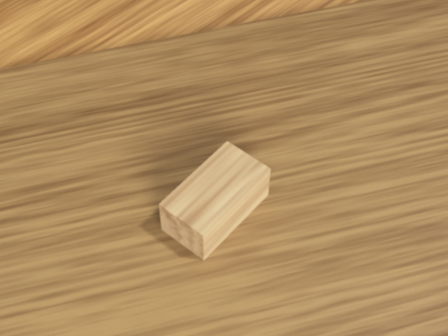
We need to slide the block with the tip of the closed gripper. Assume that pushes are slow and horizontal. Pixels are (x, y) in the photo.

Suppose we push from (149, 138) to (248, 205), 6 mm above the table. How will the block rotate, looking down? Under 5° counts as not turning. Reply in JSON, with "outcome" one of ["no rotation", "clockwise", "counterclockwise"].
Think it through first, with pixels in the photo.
In the photo, it goes mostly right.
The center of mass is at (215, 199).
The push's line passes above the center of mass.
Pushing right, above the center of mass, turns it clockwise.
Answer: {"outcome": "clockwise"}
